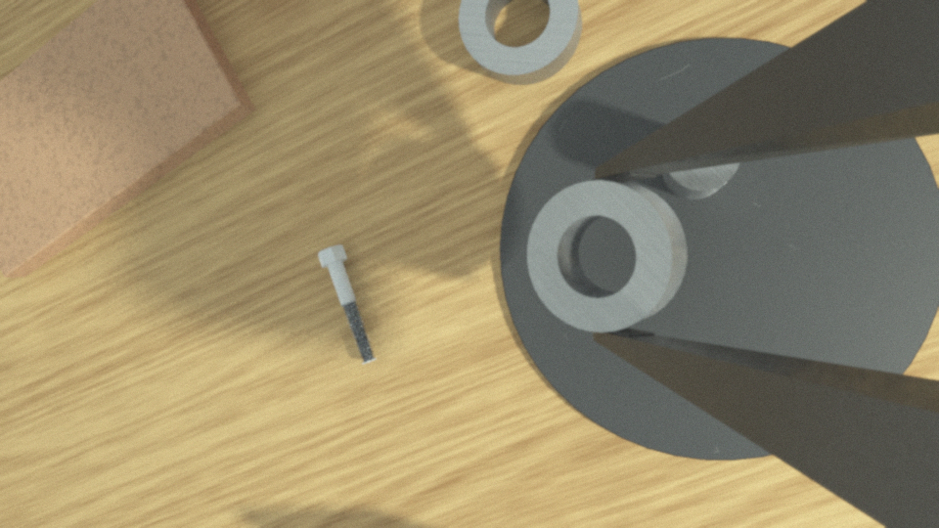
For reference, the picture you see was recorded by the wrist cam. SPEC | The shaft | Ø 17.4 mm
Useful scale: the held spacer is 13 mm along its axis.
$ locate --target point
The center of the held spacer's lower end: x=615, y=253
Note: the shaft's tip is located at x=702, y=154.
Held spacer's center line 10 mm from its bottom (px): x=600, y=256
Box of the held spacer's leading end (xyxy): [550, 182, 686, 323]
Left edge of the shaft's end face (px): x=664, y=155
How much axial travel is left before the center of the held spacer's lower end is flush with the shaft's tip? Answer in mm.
Can't tell exactly when looking along the axis: roughly 0 to 18 mm. A side view would settle it.
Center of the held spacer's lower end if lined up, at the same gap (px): x=704, y=150
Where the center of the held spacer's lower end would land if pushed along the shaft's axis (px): x=616, y=253
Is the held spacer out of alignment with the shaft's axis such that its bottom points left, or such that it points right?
Right
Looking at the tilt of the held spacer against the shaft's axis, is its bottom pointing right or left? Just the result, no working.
Right
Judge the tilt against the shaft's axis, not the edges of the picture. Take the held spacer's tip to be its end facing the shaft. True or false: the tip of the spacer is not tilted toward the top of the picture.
False
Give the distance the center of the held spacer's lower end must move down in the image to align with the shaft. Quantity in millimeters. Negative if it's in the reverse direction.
-23.7
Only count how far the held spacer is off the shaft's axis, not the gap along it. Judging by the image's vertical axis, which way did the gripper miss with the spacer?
Down
